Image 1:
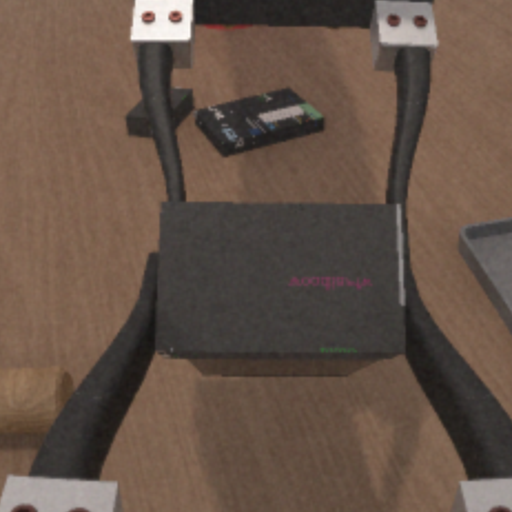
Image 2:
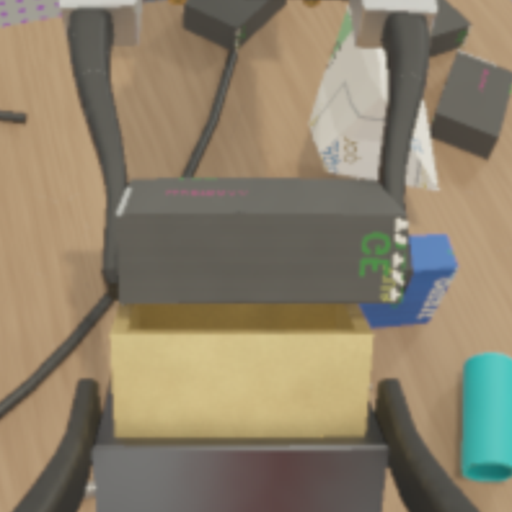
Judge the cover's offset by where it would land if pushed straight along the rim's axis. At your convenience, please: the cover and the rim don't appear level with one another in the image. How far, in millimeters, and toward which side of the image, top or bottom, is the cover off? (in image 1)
Toward the bottom, 5.3 mm

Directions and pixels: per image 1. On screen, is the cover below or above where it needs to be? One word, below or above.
below

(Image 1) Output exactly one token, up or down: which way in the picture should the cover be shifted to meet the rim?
up

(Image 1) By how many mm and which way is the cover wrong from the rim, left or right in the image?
3.5 mm left

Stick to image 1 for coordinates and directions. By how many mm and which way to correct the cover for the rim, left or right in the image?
3.5 mm right

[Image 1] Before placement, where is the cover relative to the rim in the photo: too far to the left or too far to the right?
It's too far to the left.
